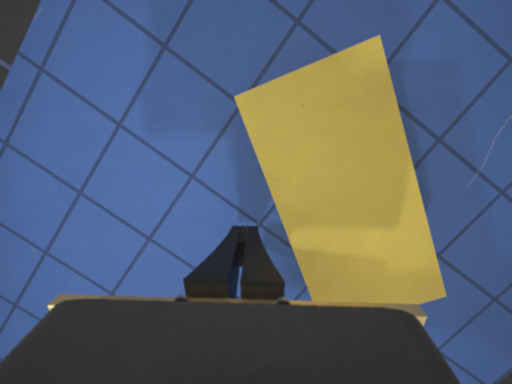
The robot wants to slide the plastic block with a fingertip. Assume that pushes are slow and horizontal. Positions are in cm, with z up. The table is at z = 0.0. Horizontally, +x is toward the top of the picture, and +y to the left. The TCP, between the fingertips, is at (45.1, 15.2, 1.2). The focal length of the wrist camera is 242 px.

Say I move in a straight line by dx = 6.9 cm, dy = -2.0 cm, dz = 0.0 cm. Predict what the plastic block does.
It slides, and turns clockwise by about 20° (seen from above).
